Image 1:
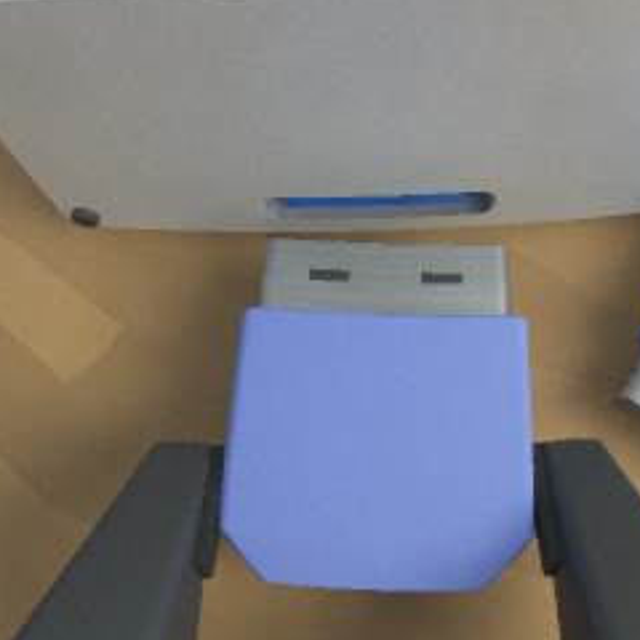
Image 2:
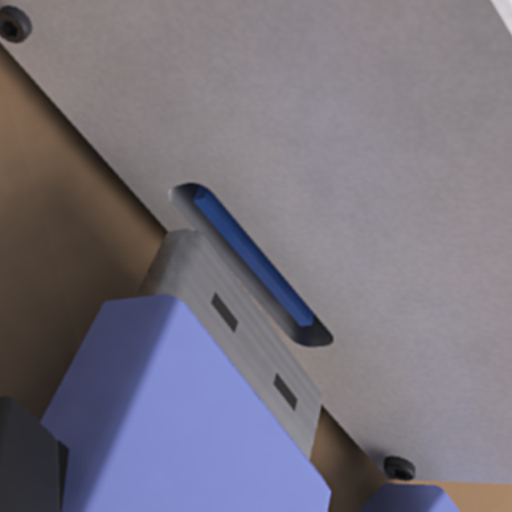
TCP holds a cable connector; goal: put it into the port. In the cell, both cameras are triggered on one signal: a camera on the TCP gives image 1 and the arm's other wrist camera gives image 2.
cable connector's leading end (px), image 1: [386, 250]
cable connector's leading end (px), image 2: [246, 319]
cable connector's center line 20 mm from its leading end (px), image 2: [194, 472]
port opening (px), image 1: [377, 207]
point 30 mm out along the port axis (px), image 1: [379, 414]
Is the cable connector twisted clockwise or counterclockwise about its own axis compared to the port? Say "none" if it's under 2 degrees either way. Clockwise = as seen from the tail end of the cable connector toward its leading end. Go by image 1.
clockwise
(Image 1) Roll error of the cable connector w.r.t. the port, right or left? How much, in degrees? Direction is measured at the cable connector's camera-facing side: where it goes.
right, 3 degrees
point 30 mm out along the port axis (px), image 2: [182, 500]
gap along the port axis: 7.0 mm
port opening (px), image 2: [253, 269]
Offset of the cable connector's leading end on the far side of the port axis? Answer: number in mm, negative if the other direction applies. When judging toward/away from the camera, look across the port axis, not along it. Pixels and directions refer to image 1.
-0.2
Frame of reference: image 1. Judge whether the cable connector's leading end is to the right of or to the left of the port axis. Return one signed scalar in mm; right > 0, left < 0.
+1.2
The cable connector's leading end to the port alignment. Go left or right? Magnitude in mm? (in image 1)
left, 1.2 mm
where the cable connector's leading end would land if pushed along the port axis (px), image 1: [385, 206]
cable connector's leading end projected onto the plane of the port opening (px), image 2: [259, 275]
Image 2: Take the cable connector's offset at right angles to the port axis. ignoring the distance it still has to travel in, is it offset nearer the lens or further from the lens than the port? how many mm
further from the lens, 0.8 mm
